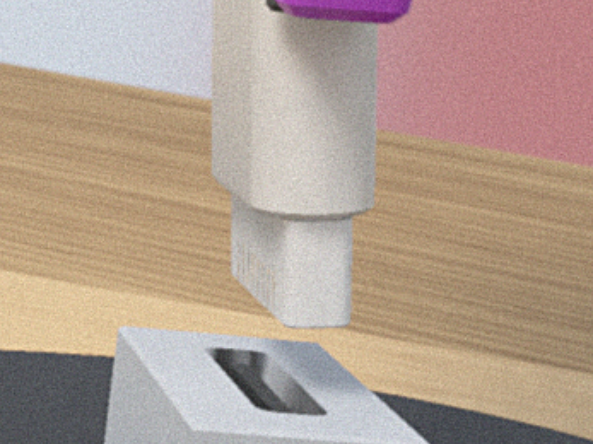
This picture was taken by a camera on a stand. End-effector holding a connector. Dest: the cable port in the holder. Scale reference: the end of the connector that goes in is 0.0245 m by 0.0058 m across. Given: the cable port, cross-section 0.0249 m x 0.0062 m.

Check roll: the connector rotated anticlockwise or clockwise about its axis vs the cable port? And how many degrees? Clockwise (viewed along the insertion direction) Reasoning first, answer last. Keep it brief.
Across its lower end, its midline runs from (255, 300) to (320, 298)
Matched to the cable port, that would run from (255, 300) to (320, 298)
So it's rolled about 0°
=> 0°
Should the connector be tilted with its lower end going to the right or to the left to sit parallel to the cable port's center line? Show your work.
Lower end at (287, 299)
20 mm back along its center line: (290, 74)
If it were straight, that would be at (317, 75)
The difference has a component of 26.3 px to the left
At about 11.56 px/mm, that's 26.3 / 11.56 = 2.3 mm
Its top leans asin(2.3 / 20) = 7° that way, so its lower end points to the right
=> left
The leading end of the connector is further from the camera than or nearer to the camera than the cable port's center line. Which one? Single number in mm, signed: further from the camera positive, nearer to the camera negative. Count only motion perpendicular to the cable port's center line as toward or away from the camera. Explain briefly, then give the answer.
Lower end at (287, 299), cable port at (262, 379)
Gap along the axis ≈ 6.3 mm
Pushed straight in, it lands at (279, 367)
Its miss has a component of 14.0 px further from the camera
Scale that way ≈ 2.28 px/mm
Offset = 14.0 / 2.28 = 6.1 mm
=> 6.1
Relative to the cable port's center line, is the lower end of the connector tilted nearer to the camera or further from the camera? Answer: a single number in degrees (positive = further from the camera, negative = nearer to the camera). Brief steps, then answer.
If it were straight, the connector would be seen about 80° from end-on
It's seen about 78° from end-on
Its top leans 80 - 78 = 2° nearer to the camera, so its lower end points further from the camera
=> 2
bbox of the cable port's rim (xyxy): [206, 347, 324, 415]
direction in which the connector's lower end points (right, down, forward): [0.01, 0.98, 0.19]
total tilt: 7°
